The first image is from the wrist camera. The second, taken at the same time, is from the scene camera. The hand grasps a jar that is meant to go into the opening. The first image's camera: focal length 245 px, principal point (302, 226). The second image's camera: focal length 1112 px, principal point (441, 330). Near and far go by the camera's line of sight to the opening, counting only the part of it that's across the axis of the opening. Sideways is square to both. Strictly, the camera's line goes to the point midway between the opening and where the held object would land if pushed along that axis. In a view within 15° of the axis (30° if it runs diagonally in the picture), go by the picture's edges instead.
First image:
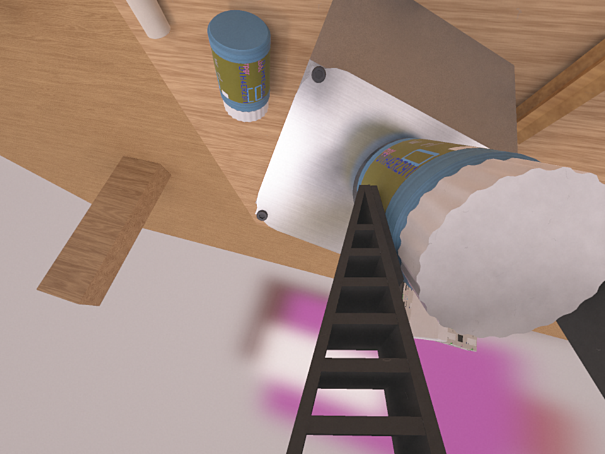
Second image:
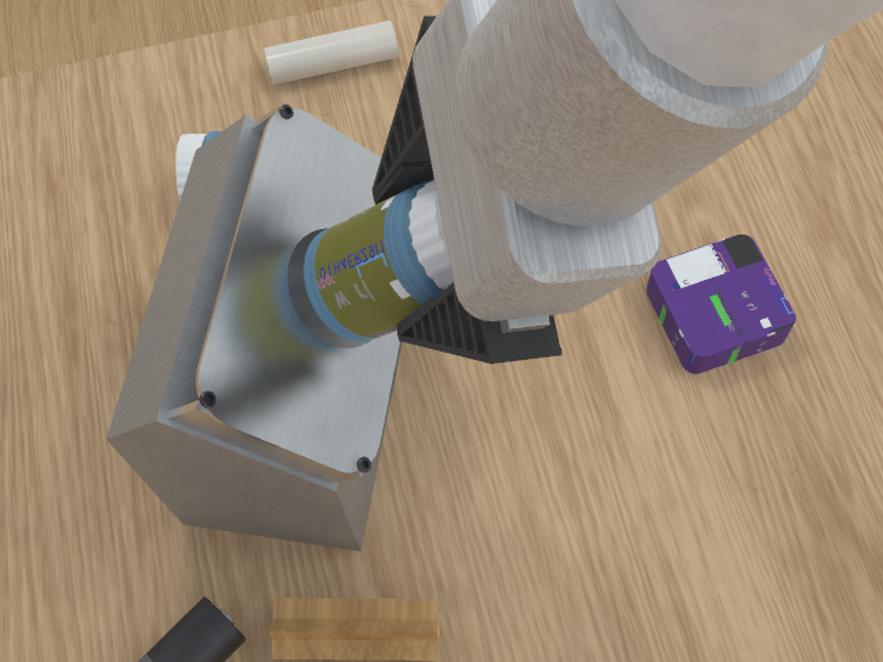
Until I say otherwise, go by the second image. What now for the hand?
Swing the jar's rear end 5.2° closer to the camera, pivoting on its leading end. Shift the jar 1 mm closer to the camera. Then push it straight in.
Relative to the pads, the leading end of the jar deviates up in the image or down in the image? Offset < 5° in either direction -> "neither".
neither
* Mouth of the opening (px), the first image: (400, 188)
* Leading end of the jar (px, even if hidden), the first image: (403, 187)
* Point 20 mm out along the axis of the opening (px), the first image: (418, 204)
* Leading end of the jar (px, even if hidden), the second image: (347, 285)
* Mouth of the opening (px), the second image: (339, 287)
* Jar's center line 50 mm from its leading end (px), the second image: (442, 244)
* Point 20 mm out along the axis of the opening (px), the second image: (372, 273)
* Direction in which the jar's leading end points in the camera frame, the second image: [-0.71, 0.25, 0.66]
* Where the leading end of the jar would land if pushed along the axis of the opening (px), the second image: (342, 287)
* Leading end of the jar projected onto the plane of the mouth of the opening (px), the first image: (401, 185)
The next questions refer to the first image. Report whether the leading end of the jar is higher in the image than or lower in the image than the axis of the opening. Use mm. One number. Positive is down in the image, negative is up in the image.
-1
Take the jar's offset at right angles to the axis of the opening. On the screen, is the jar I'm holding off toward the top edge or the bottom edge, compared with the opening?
top
